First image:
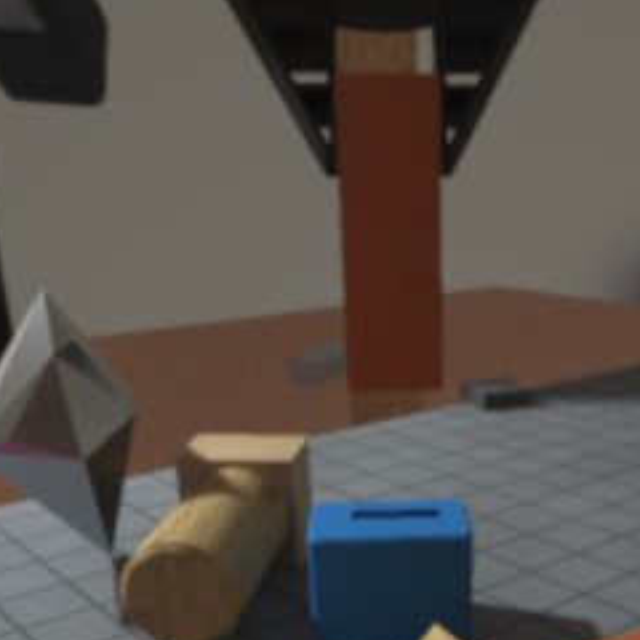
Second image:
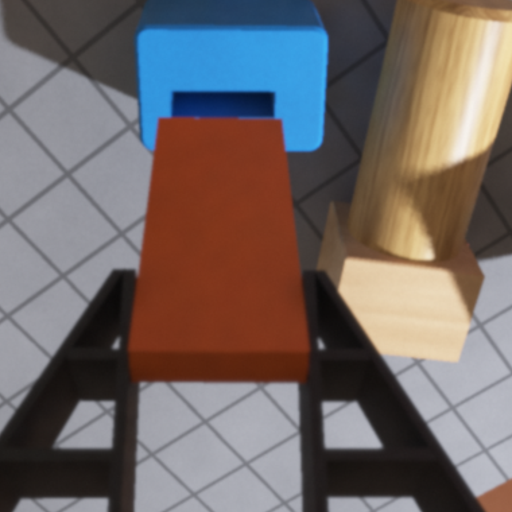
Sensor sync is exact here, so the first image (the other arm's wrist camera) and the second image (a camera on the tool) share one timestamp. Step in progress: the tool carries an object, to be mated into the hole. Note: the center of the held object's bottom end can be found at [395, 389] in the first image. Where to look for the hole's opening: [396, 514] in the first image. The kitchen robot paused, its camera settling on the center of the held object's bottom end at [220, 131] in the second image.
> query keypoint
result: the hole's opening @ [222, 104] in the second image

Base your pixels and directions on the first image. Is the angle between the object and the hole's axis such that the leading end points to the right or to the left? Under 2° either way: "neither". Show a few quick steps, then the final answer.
Leading end at [395, 389]
50 mm back along its center line: [389, 161]
If it were straight, that would be at [389, 160]
The difference has a component of 0.3 px to the left
At about 4.53 px/mm, that's 0.3 / 4.53 = 0.1 mm
Its back end leans asin(0.1 / 50) = 0° that way
=> neither

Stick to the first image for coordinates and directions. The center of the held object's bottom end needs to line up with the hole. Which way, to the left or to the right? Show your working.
Leading end at [395, 389], hole at [396, 514]
Gap along the axis ≈ 33.9 mm
Pushed straight in, it lands at [398, 521]
Its miss has a component of 2.4 px to the right
Scale that way ≈ 3.85 px/mm
Offset = 2.4 / 3.85 = 0.6 mm
=> Left

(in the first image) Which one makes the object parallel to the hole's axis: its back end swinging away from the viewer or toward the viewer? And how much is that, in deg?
7° toward

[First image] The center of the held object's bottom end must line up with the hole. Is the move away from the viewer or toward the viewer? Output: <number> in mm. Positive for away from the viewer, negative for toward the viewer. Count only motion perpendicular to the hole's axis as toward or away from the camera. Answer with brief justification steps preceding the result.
The first image: leading end at [395, 389], hole at [396, 514]
The second image: leading end at [220, 131], hole at [222, 104]
Let g be the gap along the axis, d the offset away from the first image's camera, and s the offset to the right in the first image
s ≈ 0.6 mm
In the first image it looks 29.9 mm out along the axis: 0.94 g + 0.35 d = 29.9
In the second image it looks 4.9 mm out along the axis: 0.3 g + 0.95 d - 0.02 s = 4.9
Solving: g = 33.9 mm, d = -5.5 mm
=> 5.5
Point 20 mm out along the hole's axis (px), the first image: [394, 439]
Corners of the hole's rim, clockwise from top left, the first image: [352, 511], [439, 508], [441, 516], [351, 519]
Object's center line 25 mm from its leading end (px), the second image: [220, 199]
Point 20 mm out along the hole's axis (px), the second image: [222, 134]
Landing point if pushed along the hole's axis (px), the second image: [220, 79]
